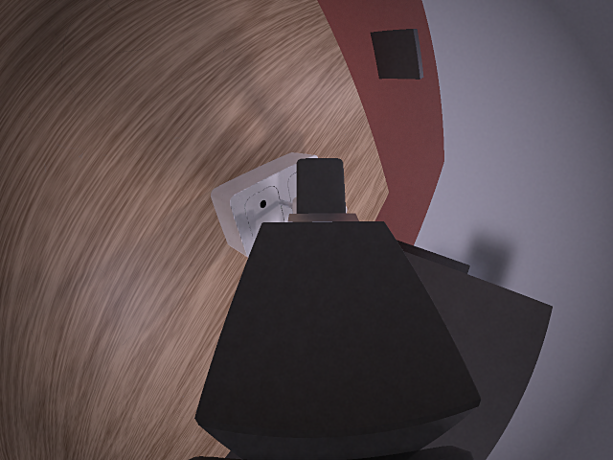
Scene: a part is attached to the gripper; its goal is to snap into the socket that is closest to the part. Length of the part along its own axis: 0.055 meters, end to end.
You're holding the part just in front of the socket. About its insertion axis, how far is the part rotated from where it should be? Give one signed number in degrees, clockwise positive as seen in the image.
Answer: +10°

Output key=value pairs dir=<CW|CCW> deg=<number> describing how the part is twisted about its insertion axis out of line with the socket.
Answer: dir=CW deg=10

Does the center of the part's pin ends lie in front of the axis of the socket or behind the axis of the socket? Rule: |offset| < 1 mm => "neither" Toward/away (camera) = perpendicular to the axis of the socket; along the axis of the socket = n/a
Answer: Behind

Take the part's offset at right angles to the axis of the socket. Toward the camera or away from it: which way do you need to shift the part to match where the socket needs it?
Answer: Toward

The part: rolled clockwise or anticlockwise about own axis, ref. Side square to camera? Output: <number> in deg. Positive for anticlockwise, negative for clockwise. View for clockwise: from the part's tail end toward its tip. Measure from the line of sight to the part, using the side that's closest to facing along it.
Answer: +32

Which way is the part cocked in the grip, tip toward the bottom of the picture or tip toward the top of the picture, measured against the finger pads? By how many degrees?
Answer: Unclear from this view: somewhere between 23° up and 5° down. I'd look again from closer, or from another side.

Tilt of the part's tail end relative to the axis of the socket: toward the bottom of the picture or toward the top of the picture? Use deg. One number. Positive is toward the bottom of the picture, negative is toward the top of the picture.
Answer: 0
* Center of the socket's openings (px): [266, 215]
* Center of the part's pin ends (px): [281, 213]
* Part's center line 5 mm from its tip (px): [285, 215]
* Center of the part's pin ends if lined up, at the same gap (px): [267, 216]
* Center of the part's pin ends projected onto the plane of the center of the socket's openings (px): [280, 213]
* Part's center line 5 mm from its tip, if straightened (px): [285, 215]
